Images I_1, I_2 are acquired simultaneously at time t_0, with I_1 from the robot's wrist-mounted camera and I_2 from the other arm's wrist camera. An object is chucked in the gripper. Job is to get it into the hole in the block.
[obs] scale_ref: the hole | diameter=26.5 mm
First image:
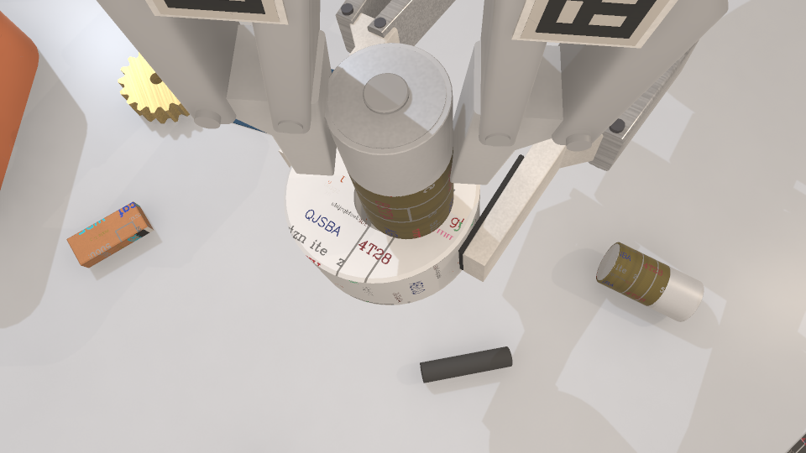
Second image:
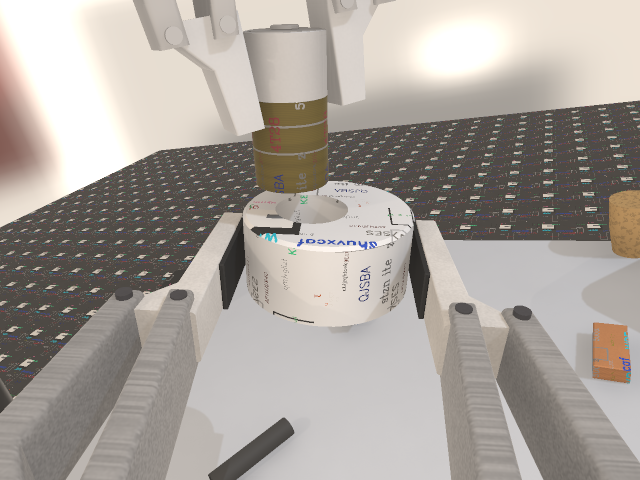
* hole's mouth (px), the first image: (395, 193)
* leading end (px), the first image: (408, 196)
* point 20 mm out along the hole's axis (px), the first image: (385, 162)
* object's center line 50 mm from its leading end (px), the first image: (386, 95)
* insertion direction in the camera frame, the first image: [0.13, 0.36, 0.92]
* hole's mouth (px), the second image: (311, 208)
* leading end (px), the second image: (292, 181)
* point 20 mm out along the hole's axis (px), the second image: (312, 155)
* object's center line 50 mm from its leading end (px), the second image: (284, 29)
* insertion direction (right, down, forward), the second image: [-0.02, 0.89, 0.45]
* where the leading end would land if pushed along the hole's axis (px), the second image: (292, 205)
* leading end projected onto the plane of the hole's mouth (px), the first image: (411, 209)

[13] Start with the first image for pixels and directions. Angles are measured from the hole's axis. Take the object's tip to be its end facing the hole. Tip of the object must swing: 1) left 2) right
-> 2

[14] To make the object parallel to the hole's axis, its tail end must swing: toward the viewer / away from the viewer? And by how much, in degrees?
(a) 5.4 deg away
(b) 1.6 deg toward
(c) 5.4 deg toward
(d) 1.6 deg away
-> d

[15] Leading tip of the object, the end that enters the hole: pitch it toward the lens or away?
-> Toward the lens

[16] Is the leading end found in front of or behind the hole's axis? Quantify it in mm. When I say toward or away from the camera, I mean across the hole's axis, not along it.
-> in front, 7 mm

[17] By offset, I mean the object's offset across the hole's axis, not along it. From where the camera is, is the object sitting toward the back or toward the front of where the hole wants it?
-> front
